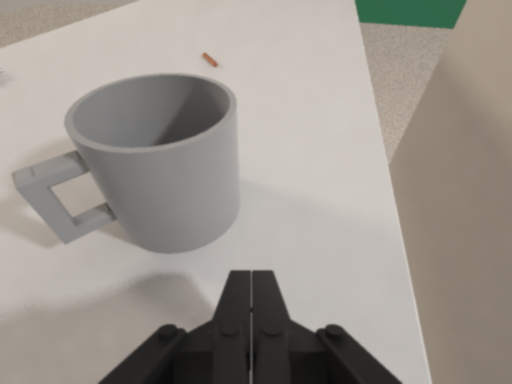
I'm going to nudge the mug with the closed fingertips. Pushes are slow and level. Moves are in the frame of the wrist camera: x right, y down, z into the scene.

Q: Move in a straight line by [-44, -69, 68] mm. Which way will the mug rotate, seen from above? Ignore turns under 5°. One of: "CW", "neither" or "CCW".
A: CCW

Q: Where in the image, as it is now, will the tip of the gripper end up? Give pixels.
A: [189, 157]

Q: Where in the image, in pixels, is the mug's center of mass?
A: [165, 173]

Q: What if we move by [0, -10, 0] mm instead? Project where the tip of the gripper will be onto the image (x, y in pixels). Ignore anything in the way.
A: [251, 272]

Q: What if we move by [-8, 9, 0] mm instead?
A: [233, 318]
